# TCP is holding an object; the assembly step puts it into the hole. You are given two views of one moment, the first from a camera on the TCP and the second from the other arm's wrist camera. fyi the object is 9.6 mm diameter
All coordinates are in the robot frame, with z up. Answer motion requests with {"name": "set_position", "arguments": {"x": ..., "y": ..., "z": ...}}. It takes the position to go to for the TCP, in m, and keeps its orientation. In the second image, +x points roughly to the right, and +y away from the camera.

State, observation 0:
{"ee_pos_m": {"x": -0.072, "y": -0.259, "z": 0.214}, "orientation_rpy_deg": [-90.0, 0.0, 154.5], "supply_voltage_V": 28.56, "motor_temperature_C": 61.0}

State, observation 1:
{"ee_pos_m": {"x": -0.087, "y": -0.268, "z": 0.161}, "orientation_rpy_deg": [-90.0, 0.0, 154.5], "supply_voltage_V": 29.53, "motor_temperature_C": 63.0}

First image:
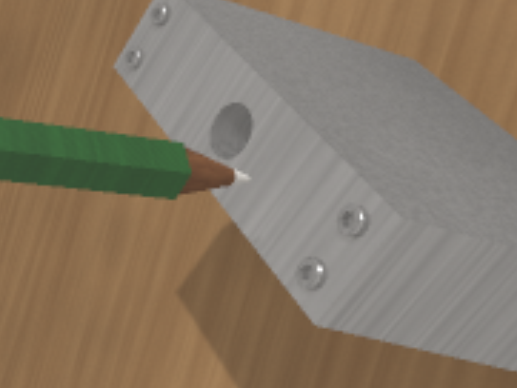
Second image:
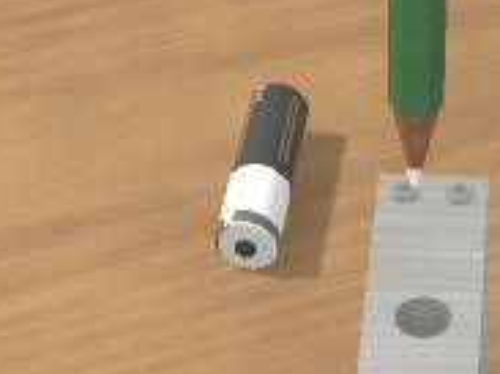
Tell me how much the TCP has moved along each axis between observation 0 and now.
{"x": -0.015, "y": -0.009, "z": -0.053}

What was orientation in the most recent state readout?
[-90.0, 0.0, 154.5]

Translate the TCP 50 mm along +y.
{"name": "set_position", "arguments": {"x": -0.087, "y": -0.218, "z": 0.161}}
